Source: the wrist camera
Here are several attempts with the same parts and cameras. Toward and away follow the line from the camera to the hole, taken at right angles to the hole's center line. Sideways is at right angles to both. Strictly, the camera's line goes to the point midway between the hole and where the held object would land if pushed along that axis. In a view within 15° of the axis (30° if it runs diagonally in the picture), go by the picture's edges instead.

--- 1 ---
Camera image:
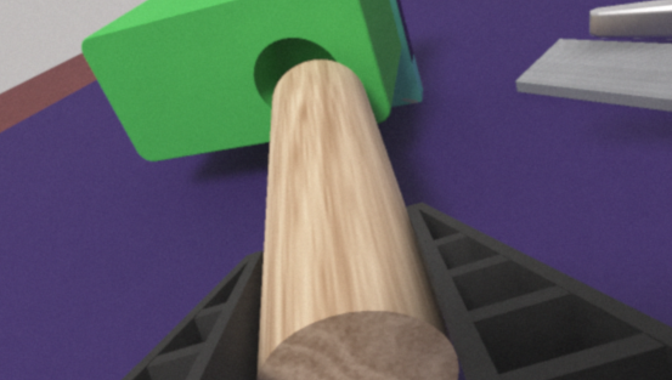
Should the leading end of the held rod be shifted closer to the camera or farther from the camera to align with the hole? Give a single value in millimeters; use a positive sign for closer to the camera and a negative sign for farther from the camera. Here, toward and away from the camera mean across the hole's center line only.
0.0
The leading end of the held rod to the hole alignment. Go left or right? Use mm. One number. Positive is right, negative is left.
-8.6
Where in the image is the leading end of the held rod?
[319, 104]
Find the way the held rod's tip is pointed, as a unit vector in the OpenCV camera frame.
[-0.10, -0.42, 0.90]
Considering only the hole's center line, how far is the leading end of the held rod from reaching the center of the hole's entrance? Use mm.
6.4 mm

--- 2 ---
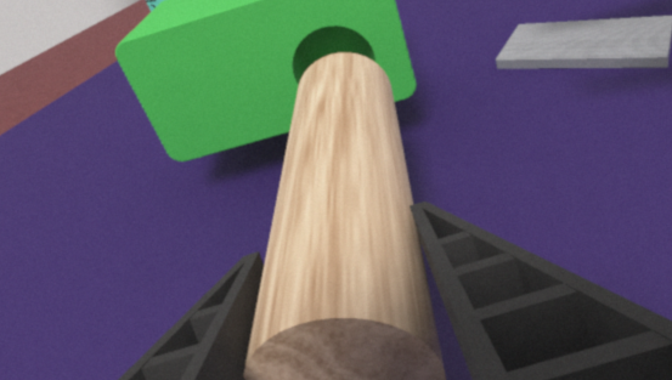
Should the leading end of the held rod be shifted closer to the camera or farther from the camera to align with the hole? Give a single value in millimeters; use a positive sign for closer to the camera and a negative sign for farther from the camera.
-0.1
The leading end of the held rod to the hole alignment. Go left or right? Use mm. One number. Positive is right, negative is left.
-2.2
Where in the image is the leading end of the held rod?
[344, 96]
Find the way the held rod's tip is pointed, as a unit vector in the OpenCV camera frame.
[0.01, -0.45, 0.89]
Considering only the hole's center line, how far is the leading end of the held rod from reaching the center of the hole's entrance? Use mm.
23.6 mm

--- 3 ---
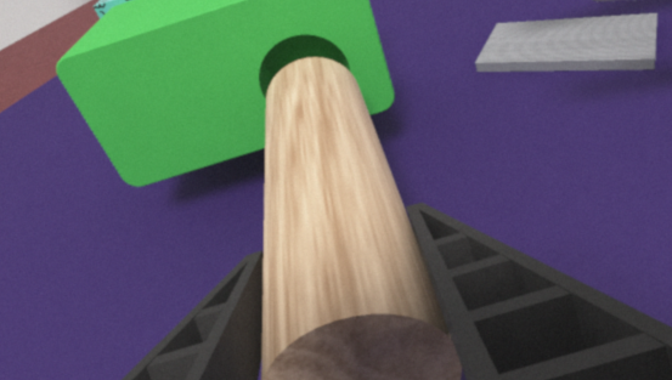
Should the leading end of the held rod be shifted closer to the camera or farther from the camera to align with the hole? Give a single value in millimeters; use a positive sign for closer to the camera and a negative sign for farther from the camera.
+3.3
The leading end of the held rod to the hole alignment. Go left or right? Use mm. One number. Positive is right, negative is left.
-1.6
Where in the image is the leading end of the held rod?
[313, 101]
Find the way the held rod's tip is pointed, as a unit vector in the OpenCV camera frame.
[-0.12, -0.44, 0.89]
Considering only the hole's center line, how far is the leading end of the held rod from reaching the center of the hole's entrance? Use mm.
9.1 mm

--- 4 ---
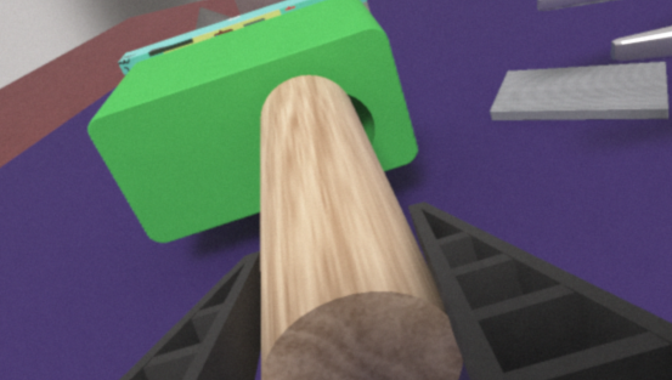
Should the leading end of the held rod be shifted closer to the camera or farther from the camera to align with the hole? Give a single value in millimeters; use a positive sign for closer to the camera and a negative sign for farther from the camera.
-7.9
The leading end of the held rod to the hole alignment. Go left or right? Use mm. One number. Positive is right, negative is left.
+5.8
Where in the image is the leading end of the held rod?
[307, 119]
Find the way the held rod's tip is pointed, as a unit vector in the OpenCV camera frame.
[-0.15, -0.35, 0.93]
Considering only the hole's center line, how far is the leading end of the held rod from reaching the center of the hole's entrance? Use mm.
4.2 mm

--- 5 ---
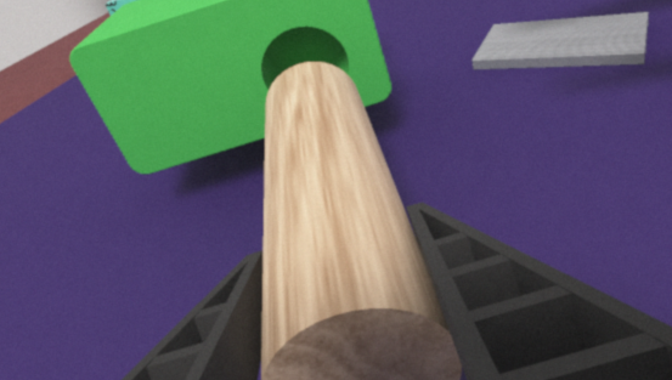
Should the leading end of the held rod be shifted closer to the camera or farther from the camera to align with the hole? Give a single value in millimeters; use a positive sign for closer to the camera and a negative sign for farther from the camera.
+4.9
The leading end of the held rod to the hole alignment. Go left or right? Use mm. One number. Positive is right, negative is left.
-1.1
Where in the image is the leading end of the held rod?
[313, 105]
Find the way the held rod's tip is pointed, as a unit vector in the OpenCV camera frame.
[-0.13, -0.42, 0.90]
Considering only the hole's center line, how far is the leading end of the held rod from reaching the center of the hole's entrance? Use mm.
16.6 mm

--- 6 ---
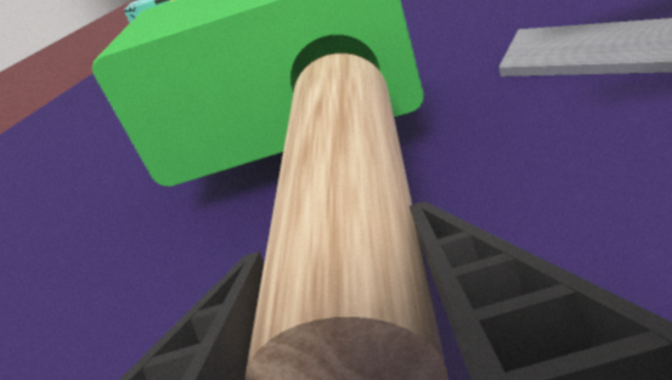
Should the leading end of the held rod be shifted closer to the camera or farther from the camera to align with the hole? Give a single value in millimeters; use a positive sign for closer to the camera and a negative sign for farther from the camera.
+2.2
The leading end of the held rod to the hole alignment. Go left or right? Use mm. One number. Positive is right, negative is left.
-0.2
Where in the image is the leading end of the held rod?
[341, 97]
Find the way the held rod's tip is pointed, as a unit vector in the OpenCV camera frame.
[-0.01, -0.45, 0.89]
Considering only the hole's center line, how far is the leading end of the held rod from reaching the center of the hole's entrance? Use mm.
9.6 mm

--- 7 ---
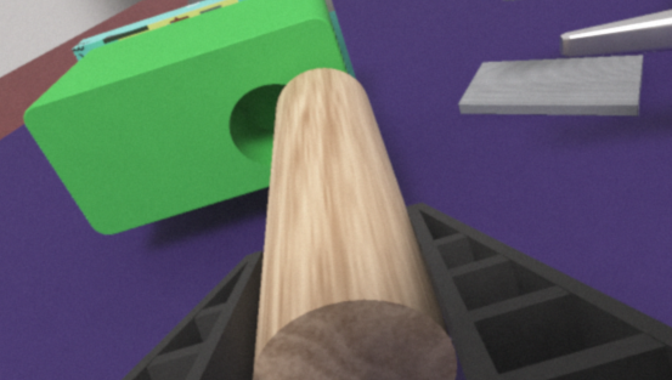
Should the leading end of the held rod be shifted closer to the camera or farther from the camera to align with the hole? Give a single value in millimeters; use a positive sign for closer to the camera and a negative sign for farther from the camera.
-4.7
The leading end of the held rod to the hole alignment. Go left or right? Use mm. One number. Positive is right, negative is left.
-13.6
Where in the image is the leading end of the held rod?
[323, 112]
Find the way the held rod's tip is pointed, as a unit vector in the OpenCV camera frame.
[-0.08, -0.38, 0.92]
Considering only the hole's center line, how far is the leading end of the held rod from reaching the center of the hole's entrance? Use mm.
1.8 mm
